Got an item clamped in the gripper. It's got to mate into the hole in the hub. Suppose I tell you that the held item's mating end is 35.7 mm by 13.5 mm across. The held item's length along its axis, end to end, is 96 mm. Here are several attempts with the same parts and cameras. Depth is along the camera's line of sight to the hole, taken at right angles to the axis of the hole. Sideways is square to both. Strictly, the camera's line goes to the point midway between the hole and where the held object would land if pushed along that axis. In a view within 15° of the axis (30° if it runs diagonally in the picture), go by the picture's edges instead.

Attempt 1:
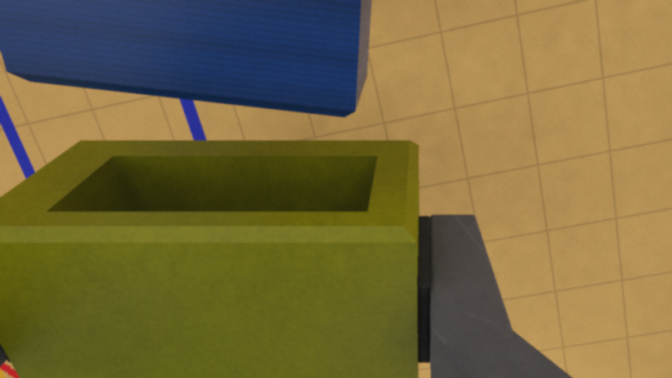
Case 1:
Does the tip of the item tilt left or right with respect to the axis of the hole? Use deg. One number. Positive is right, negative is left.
-6
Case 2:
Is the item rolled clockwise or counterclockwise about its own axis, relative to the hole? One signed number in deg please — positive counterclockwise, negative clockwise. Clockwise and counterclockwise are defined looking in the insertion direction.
0
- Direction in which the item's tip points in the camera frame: [-0.12, 0.84, 0.53]

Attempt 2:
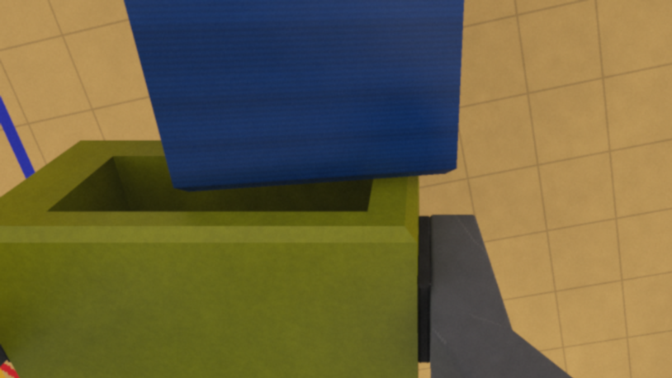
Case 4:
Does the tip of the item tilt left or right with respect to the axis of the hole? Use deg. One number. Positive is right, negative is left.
0
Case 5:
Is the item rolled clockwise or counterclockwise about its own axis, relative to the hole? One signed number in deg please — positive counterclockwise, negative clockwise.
+10
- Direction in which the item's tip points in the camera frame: [-0.01, 0.84, 0.54]

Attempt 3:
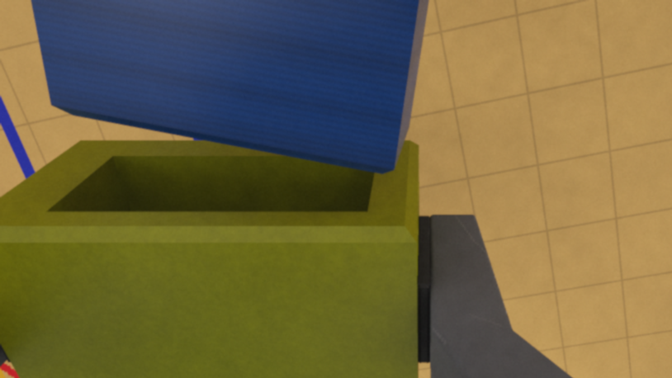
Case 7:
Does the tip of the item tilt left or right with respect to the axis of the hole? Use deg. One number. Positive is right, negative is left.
-9
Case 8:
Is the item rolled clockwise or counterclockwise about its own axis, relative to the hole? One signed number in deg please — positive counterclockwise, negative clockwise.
-5
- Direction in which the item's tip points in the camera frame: [-0.16, 0.85, 0.51]

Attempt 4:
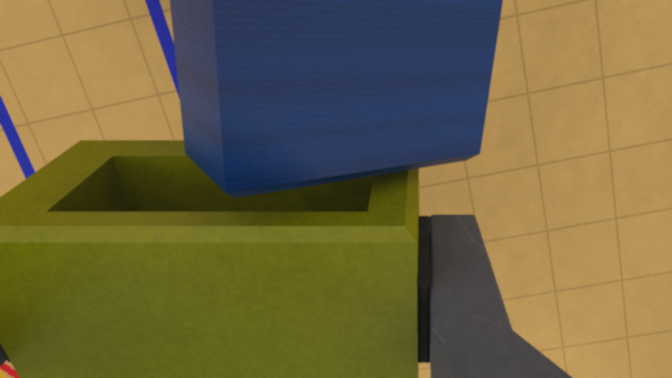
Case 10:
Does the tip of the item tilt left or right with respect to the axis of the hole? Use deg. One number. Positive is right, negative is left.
-7
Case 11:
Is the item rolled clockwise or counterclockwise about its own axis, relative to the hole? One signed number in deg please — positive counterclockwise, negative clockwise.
+37
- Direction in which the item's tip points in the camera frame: [-0.10, 0.89, 0.44]

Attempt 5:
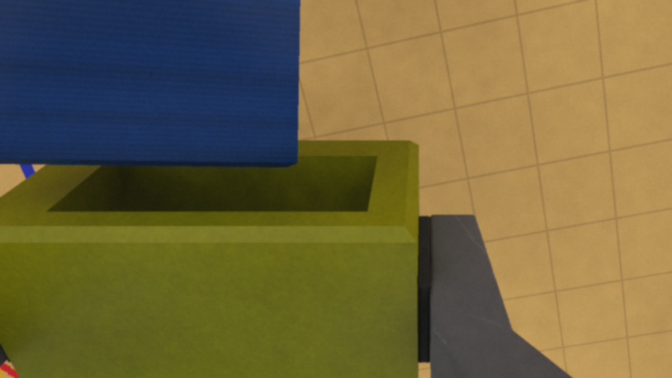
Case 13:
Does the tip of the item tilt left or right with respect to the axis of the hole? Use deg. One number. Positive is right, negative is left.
-7
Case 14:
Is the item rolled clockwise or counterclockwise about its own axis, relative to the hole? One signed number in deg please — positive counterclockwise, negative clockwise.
+15
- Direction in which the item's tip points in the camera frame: [-0.14, 0.84, 0.52]

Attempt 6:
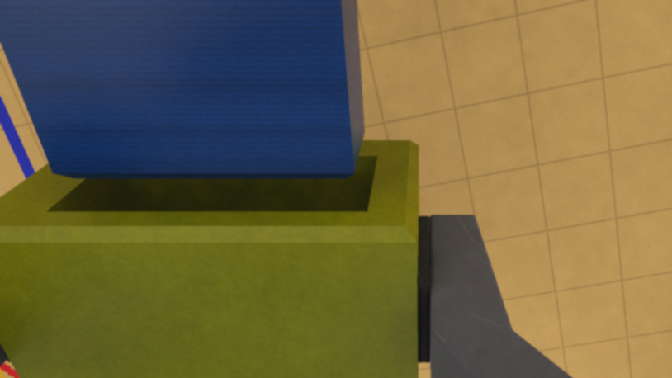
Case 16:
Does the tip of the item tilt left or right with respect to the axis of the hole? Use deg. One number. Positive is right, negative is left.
0
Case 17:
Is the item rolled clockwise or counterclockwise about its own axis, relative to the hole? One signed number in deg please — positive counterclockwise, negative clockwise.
0
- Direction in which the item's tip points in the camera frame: [0.00, 0.85, 0.53]

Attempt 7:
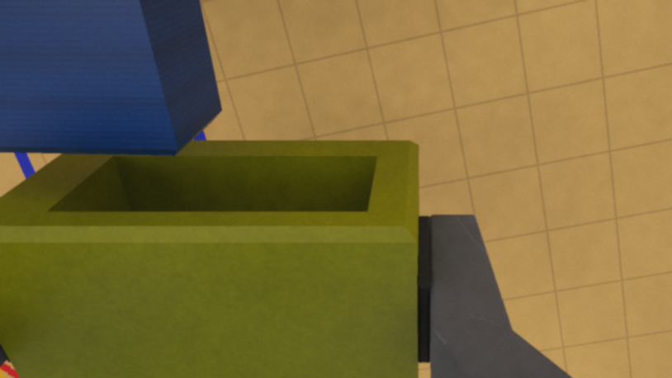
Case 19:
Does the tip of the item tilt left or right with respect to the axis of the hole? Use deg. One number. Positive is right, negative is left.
0
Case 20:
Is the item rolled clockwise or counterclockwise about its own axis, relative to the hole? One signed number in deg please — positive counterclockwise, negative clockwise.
-3
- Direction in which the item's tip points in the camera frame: [0.00, 0.85, 0.53]

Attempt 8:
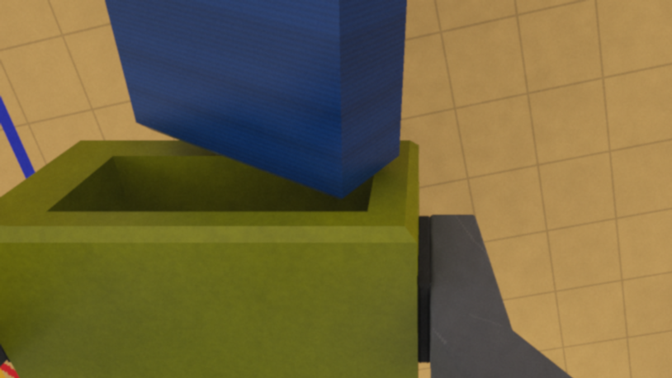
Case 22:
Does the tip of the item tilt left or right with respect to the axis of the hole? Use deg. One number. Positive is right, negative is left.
-3
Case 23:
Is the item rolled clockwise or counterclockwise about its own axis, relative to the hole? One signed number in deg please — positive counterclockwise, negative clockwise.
-28
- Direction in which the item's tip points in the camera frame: [-0.07, 0.81, 0.59]
